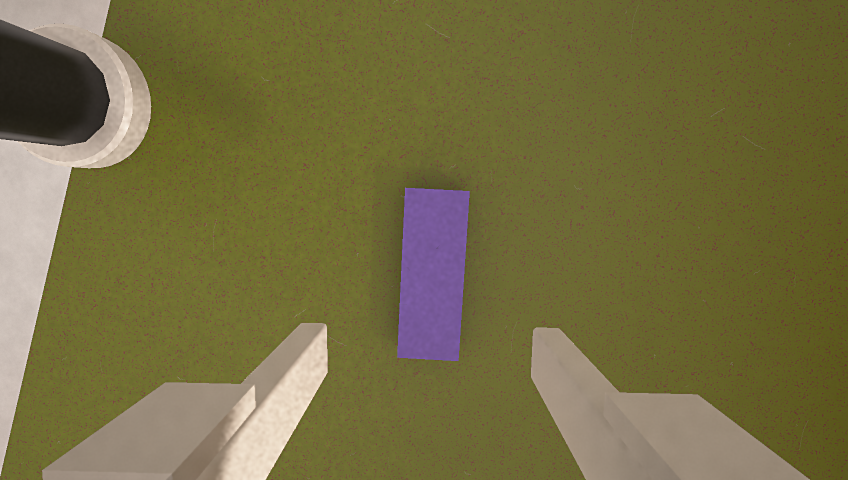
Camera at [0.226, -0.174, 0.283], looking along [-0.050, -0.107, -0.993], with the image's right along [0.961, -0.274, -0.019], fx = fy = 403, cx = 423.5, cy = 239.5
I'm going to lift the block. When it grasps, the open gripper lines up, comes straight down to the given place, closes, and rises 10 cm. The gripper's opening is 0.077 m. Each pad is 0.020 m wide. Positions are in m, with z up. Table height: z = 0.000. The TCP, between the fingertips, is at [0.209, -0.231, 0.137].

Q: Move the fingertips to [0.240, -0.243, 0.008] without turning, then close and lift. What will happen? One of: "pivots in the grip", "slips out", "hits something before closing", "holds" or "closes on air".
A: hits something before closing

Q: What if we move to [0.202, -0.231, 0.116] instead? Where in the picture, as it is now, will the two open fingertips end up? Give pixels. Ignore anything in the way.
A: [324, 334] and [503, 338]

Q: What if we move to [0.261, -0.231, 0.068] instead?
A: [452, 275] and [595, 277]
